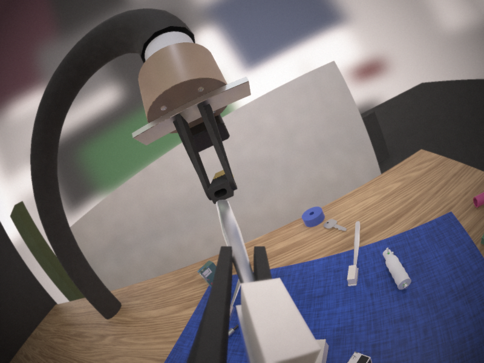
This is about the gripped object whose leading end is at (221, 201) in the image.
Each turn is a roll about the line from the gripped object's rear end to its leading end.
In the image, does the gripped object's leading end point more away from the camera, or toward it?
Away
